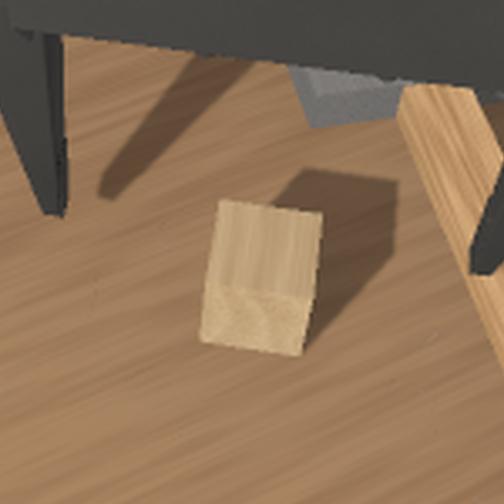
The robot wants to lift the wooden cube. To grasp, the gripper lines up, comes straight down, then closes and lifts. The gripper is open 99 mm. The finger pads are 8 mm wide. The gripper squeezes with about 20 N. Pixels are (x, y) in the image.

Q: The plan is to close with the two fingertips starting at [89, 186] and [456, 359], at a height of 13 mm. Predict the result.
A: It's held firmly, and lifts cleanly.
